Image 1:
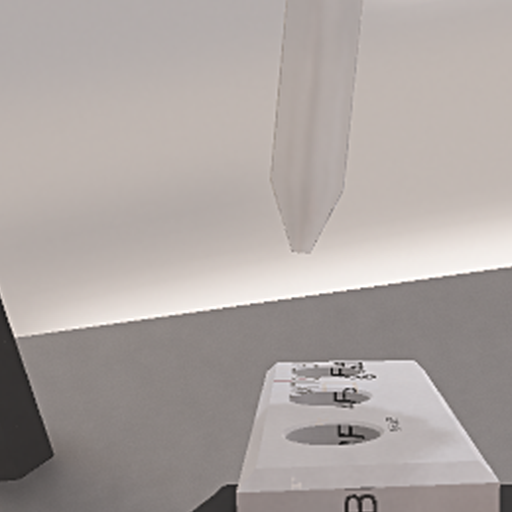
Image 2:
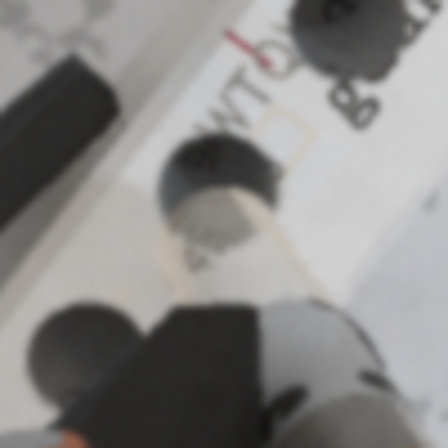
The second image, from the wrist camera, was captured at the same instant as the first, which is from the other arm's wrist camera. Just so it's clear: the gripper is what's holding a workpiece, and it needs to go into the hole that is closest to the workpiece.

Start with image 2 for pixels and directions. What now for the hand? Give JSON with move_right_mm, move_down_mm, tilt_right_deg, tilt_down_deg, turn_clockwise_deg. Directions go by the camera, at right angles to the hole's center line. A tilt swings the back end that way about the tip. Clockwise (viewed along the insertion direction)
{"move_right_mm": 2.6, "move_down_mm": 3.6, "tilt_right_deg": -7, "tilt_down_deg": -3, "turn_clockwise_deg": 0}
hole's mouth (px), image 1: (329, 396)
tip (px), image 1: (300, 252)
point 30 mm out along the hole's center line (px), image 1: (325, 220)
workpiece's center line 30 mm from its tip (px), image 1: (318, 66)
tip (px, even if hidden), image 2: (202, 215)
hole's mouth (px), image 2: (218, 192)
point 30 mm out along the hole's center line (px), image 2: (231, 261)
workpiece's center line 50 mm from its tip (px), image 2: (303, 386)
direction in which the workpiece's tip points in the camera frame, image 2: [-0.36, -0.25, 0.90]
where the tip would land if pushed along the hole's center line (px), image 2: (194, 163)
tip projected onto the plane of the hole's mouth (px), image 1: (305, 395)
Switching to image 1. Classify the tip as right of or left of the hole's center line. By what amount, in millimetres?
left, 4.3 mm
